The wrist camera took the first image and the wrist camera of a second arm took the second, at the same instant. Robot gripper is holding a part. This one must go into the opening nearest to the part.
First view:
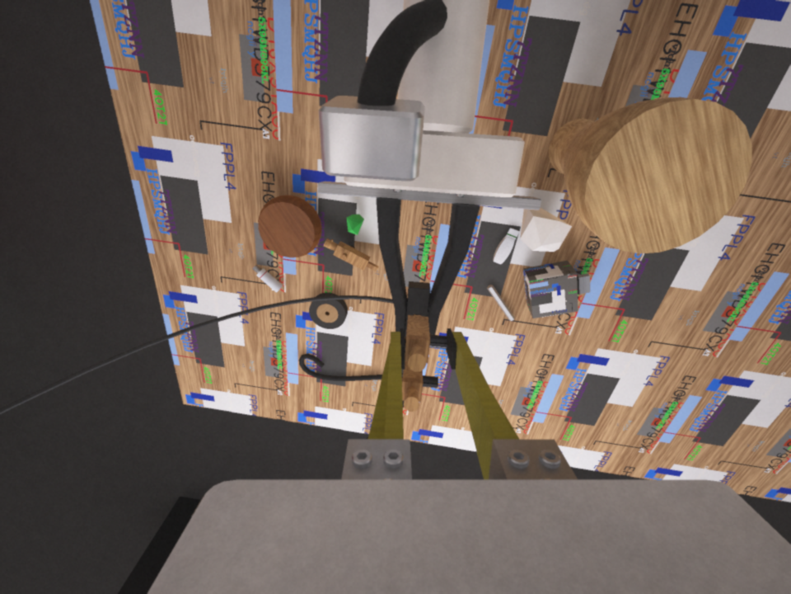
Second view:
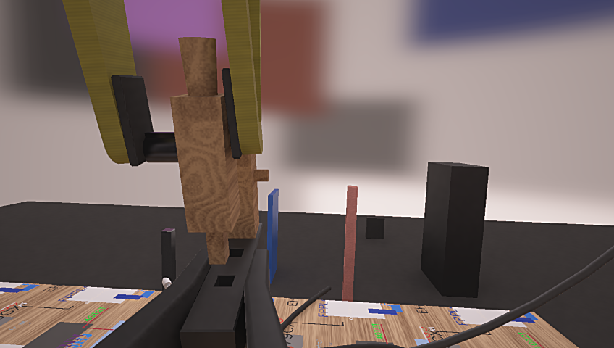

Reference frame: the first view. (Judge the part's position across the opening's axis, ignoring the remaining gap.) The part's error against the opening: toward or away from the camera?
Toward
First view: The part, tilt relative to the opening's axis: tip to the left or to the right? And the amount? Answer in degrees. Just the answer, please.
0.0°
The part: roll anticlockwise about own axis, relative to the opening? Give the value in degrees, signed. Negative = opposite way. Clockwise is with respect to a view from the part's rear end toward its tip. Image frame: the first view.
0.0
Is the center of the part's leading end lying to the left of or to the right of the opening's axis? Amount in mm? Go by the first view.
0 mm
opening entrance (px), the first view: x=416, y=318
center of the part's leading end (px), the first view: x=417, y=318
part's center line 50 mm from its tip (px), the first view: x=417, y=354
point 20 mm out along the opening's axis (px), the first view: x=416, y=330
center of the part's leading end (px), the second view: x=219, y=259
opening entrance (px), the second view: x=224, y=280
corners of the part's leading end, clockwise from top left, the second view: x=213, y=255, x=229, y=255, x=225, y=264, x=209, y=264
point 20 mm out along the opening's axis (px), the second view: x=219, y=222
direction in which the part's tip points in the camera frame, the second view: [0.00, 0.95, 0.32]
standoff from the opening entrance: 10 mm
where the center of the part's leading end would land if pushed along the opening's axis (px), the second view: x=222, y=288
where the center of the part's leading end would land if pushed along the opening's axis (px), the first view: x=417, y=313
